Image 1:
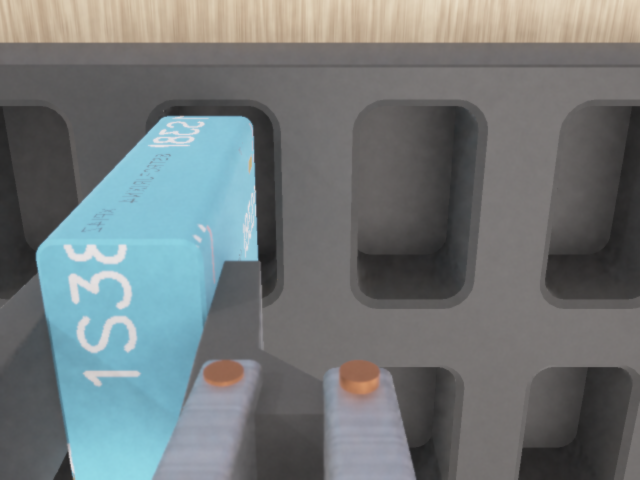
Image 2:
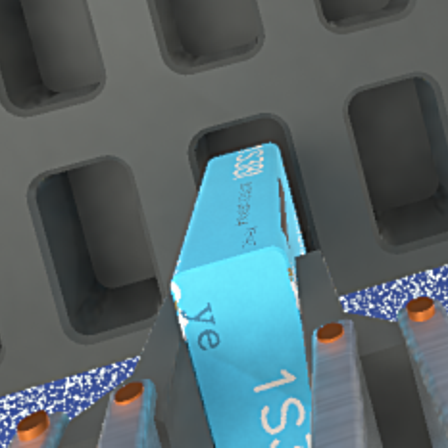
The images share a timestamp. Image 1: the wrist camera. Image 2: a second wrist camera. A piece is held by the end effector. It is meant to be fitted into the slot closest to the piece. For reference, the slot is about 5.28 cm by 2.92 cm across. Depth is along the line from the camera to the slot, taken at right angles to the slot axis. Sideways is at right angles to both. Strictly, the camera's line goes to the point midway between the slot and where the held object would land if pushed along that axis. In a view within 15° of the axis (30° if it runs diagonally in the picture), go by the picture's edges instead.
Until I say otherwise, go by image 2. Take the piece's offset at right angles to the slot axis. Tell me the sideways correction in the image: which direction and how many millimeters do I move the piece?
Left, 1.5 mm

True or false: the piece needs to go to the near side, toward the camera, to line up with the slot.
True
